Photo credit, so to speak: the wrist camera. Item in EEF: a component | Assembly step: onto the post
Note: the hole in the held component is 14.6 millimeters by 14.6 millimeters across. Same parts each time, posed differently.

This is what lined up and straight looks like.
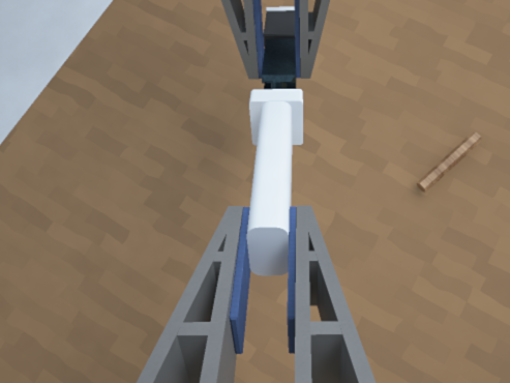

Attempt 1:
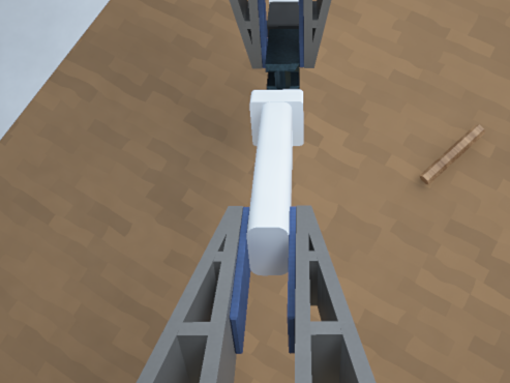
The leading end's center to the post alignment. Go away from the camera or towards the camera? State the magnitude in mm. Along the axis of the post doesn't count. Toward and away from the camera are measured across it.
Towards, 4 mm
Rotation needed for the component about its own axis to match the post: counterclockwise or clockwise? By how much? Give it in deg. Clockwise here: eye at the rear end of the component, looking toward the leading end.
0°
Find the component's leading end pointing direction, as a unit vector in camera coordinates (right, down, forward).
[0.01, -0.62, 0.79]

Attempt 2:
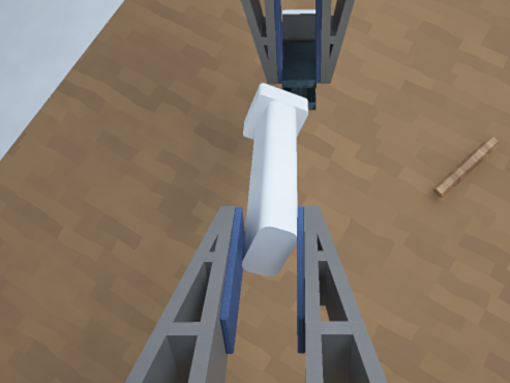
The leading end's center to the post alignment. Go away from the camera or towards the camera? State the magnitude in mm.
Towards, 1 mm
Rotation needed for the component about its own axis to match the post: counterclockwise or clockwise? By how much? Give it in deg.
Counterclockwise, 24°
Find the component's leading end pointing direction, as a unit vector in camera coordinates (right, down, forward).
[-0.01, -0.62, 0.78]

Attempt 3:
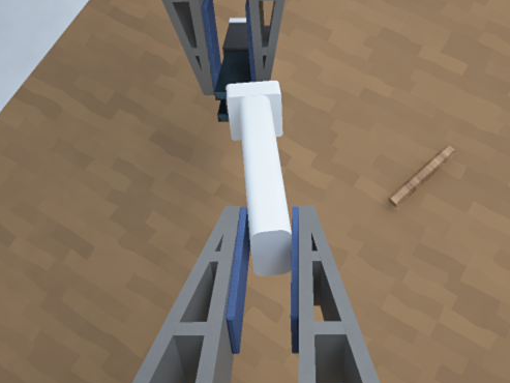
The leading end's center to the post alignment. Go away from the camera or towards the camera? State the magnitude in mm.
Away, 7 mm
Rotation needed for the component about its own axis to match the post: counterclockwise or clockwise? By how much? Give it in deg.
0°
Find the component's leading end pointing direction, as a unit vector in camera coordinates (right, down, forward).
[-0.13, -0.66, 0.74]

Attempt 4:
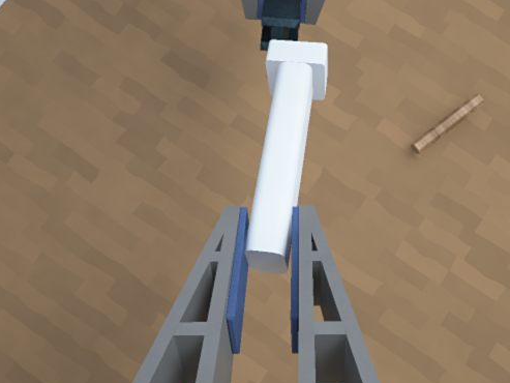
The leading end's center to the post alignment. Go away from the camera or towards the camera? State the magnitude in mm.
Towards, 2 mm
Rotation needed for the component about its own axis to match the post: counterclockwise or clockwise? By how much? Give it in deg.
Clockwise, 6°
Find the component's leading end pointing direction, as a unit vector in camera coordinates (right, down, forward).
[0.13, -0.88, 0.47]

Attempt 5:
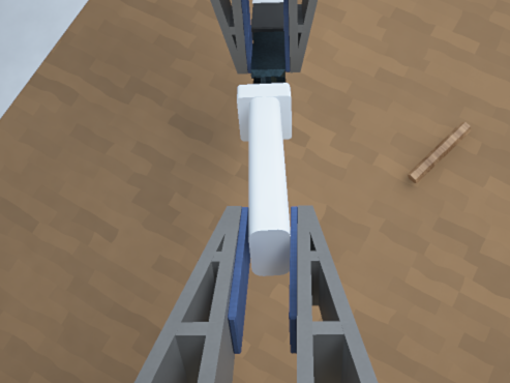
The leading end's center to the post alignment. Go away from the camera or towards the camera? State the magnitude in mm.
Towards, 1 mm
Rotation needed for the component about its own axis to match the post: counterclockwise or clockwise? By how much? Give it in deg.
0°
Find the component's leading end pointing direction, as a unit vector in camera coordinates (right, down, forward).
[-0.07, -0.65, 0.75]

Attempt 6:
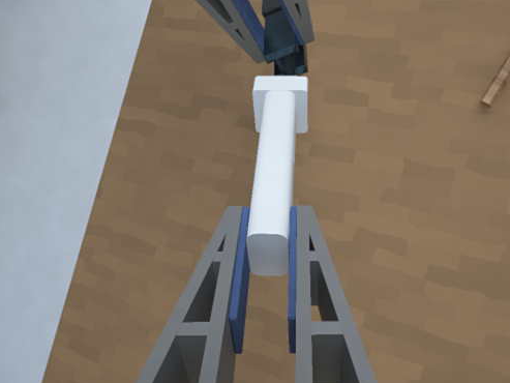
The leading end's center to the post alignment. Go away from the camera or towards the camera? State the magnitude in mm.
Towards, 3 mm
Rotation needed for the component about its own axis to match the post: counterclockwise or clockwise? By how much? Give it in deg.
Counterclockwise, 23°
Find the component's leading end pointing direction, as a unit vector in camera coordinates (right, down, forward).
[0.03, -0.70, 0.71]

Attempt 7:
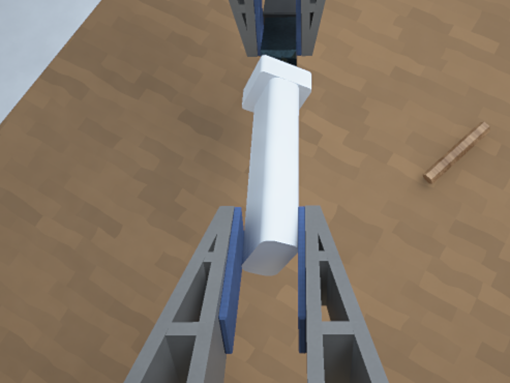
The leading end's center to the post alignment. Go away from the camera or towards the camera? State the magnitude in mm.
0 mm
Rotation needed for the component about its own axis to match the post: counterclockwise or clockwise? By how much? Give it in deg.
Counterclockwise, 27°
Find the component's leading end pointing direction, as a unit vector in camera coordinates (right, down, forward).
[0.00, -0.78, 0.63]
